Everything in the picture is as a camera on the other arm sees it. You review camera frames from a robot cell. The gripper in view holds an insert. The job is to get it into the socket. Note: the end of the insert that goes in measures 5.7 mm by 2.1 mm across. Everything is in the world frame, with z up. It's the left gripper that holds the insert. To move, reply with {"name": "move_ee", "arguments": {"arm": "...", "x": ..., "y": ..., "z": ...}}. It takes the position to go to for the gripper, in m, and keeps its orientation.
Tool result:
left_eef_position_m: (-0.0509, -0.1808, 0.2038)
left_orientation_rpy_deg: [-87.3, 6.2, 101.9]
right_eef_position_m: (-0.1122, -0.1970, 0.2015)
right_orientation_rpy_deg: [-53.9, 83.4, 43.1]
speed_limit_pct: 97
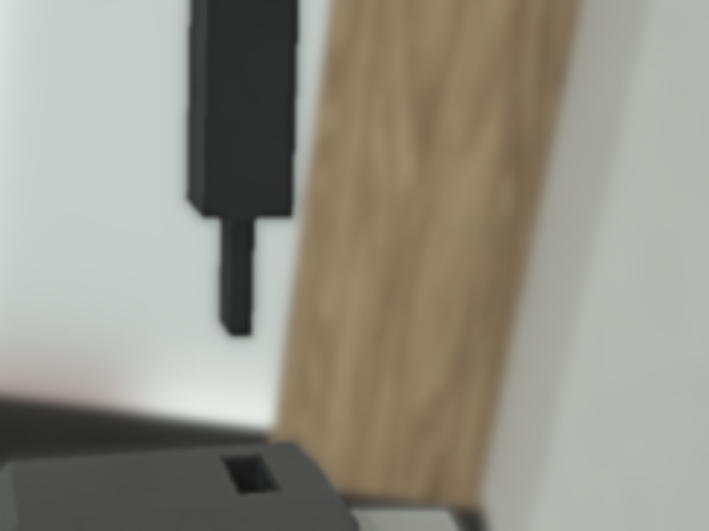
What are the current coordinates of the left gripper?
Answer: (-0.0509, -0.1808, 0.2038)

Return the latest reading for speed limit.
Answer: 97%
